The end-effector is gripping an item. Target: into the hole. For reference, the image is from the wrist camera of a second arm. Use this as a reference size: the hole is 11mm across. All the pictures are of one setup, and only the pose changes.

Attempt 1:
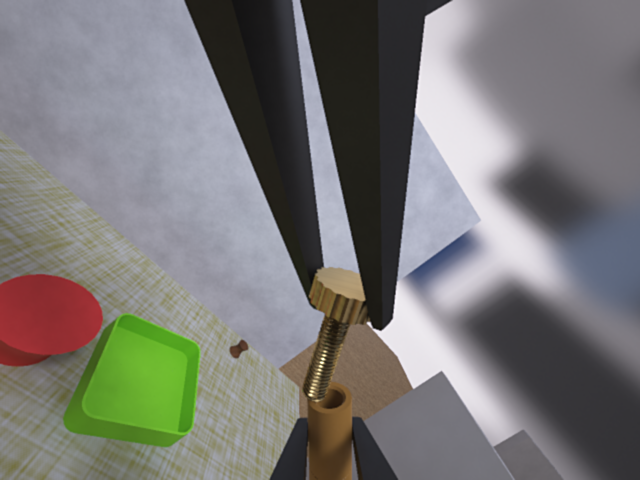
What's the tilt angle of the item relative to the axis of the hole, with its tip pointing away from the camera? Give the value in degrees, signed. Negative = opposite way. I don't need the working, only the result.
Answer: 8
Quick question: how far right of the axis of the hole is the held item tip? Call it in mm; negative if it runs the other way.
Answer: -6
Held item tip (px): (313, 391)
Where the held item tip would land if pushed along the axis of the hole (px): (313, 395)

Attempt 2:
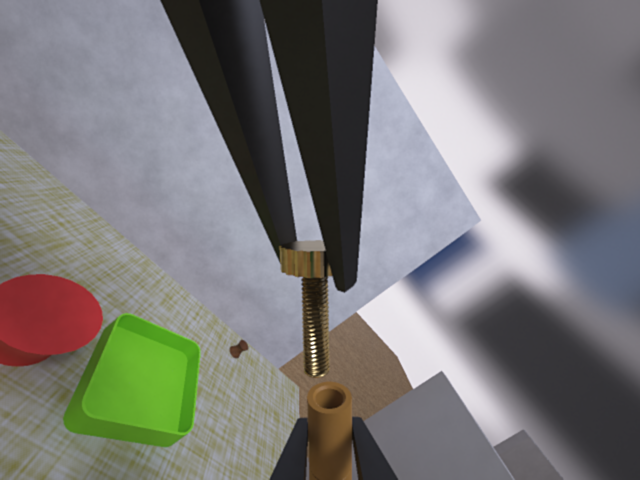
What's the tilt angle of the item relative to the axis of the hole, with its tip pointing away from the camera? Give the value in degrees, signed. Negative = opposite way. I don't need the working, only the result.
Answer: 0
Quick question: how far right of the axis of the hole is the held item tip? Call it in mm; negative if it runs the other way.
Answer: -5
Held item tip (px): (316, 370)
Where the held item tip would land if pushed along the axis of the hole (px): (317, 397)

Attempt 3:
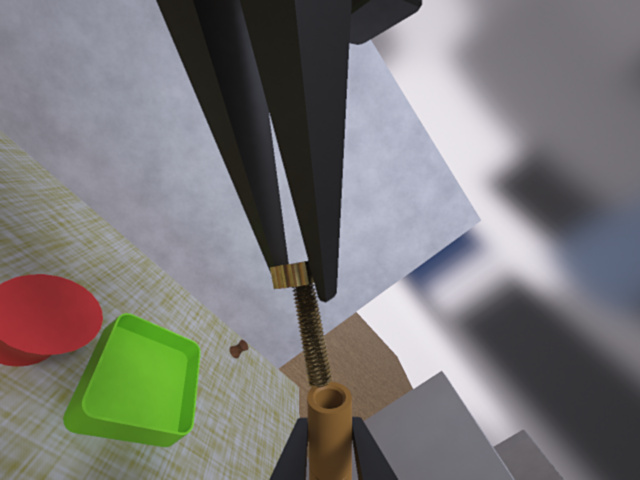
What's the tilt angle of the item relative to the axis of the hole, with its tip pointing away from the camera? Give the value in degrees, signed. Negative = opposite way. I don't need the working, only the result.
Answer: -13
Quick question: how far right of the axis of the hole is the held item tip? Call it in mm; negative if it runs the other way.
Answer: -3
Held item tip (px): (320, 381)
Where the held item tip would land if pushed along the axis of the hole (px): (320, 391)

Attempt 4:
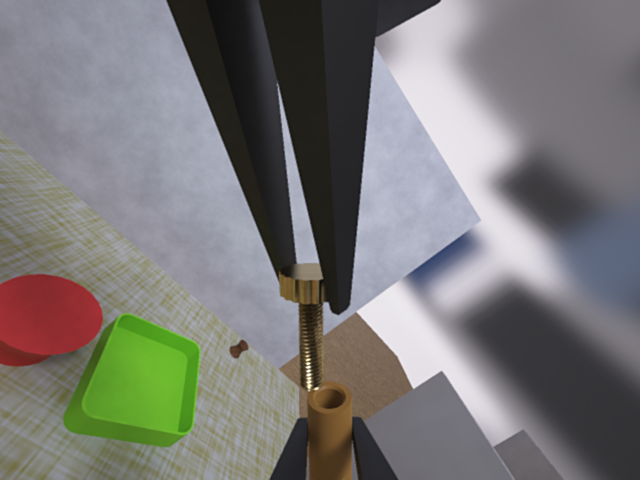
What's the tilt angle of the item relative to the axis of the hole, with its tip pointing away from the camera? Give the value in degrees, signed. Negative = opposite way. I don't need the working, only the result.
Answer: 1
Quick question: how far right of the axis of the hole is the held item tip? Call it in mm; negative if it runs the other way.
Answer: -7
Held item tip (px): (311, 383)
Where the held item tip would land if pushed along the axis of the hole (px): (311, 384)

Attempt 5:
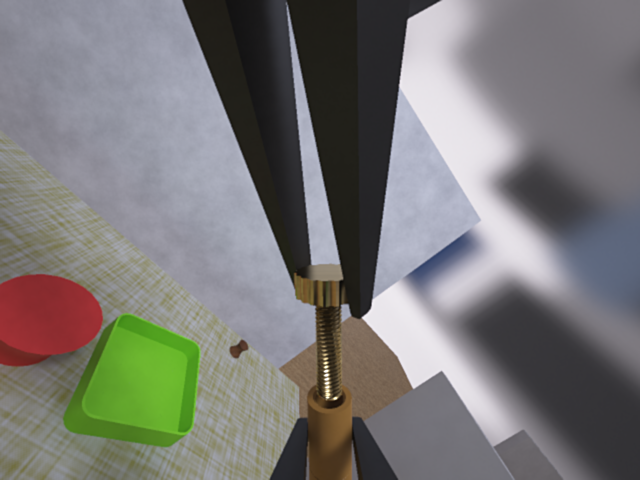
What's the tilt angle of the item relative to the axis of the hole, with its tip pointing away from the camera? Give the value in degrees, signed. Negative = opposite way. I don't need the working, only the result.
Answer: 0
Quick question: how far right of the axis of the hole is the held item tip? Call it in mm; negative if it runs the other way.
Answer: 0
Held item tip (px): (329, 392)
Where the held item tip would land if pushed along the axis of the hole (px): (329, 396)

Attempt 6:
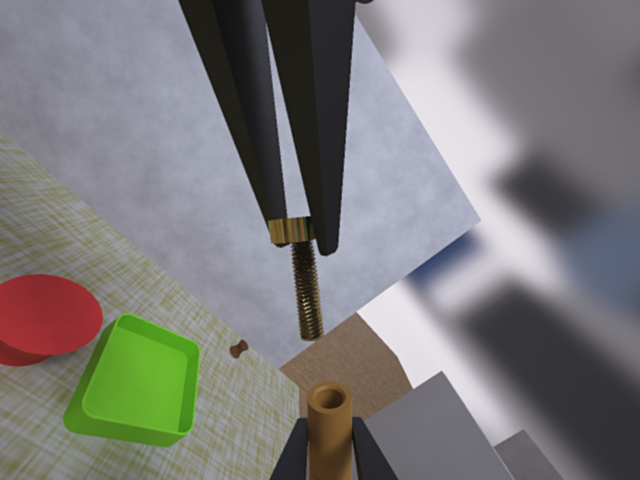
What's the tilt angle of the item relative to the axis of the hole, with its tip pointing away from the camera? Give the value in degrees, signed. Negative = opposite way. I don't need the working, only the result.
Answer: -5
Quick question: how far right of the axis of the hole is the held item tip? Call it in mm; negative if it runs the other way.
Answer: -6
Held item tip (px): (312, 336)
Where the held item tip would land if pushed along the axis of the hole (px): (313, 383)

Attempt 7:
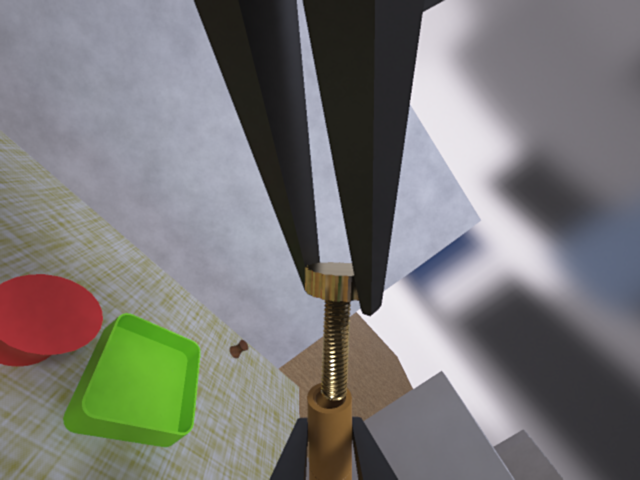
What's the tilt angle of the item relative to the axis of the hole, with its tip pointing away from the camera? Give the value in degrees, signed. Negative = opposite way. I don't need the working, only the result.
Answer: -3
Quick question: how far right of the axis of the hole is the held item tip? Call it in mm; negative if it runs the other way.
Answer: 2
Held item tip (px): (333, 392)
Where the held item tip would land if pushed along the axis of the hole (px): (333, 399)

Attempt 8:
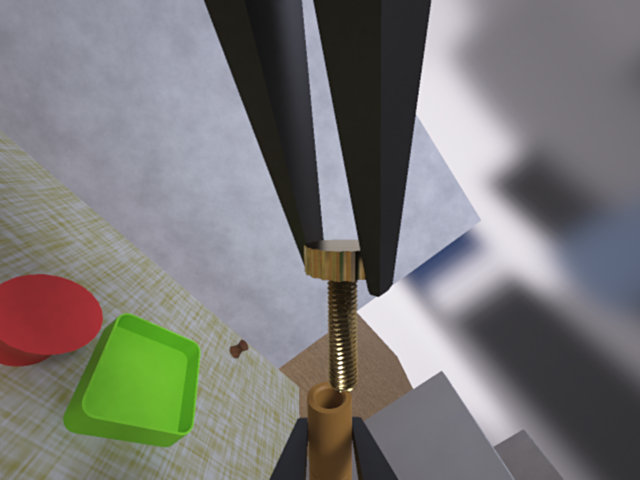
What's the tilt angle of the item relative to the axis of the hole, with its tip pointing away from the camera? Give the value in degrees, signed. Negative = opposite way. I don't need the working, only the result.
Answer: 0
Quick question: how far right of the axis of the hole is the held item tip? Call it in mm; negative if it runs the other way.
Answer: 5
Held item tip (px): (342, 383)
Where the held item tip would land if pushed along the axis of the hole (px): (343, 417)
